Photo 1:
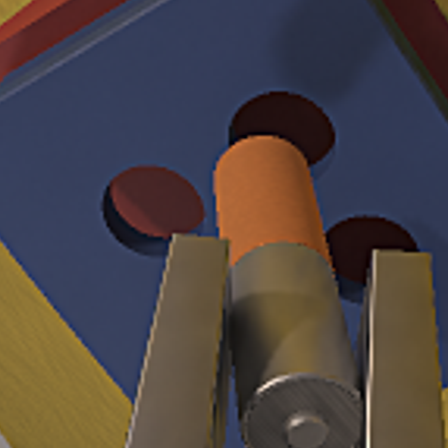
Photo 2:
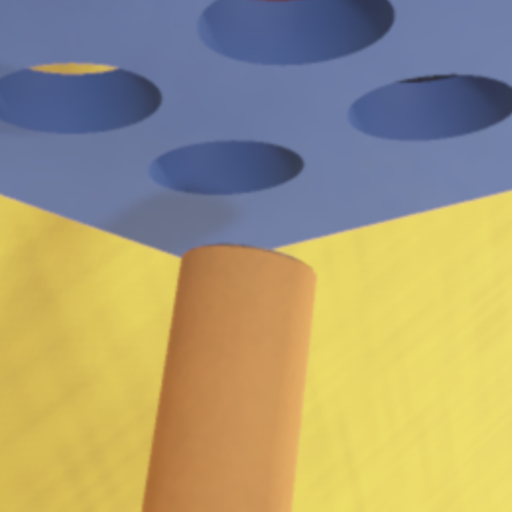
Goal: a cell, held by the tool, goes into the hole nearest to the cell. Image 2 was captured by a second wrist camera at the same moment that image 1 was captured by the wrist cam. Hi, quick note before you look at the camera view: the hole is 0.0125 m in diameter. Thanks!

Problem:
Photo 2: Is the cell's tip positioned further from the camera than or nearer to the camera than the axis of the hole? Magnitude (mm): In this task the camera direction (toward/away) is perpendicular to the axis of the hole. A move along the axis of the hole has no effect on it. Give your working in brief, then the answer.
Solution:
Photo 2: tip at (249, 263), hole at (225, 169)
Photo 1: tip at (261, 177), hole at (281, 141)
Let g be the gap along the axis, d the offset away from photo 2's camera, and s the offset to the right in photo 2
s ≈ 1.4 mm
In photo 2 it looks 7.3 mm out along the axis: 0.94 g + 0.34 d = 7.3
In photo 1 it looks 4.3 mm out along the axis: 0.44 g - 0.88 d + 0.17 s = 4.3
Solving: g = 8.0 mm, d = -0.6 mm
So: Nearer, 0.6 mm
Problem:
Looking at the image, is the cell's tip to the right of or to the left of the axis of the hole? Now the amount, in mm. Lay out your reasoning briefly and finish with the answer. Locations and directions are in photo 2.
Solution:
Tip at (249, 263), hole at (225, 169)
Gap along the axis ≈ 8.0 mm
Pushed straight in, it lands at (243, 165)
Its miss has a component of 18.1 px to the right
Scale that way ≈ 12.56 px/mm
Offset = 18.1 / 12.56 = 1.4 mm
So: Right, 1.4 mm
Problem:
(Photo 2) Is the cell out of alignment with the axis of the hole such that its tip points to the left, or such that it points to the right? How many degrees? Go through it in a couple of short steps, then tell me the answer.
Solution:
Tip at (249, 263)
10 mm back along its center line: (231, 396)
If it were straight, that would be at (257, 397)
The difference has a component of 25.1 px to the left
At about 13.66 px/mm, that's 25.1 / 13.66 = 1.8 mm
Its tail end leans asin(1.8 / 10) = 10° that way, so its tip points to the right
So: Right, 10°
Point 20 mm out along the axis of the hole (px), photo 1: (263, 226)
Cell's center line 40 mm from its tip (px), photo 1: (299, 397)
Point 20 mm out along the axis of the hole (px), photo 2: (238, 429)
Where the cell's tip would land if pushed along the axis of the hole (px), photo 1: (269, 145)
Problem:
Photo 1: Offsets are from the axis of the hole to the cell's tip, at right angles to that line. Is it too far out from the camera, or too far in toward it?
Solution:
Too far out from the camera, 0.9 mm.
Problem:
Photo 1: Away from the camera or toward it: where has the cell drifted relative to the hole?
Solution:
Away from it
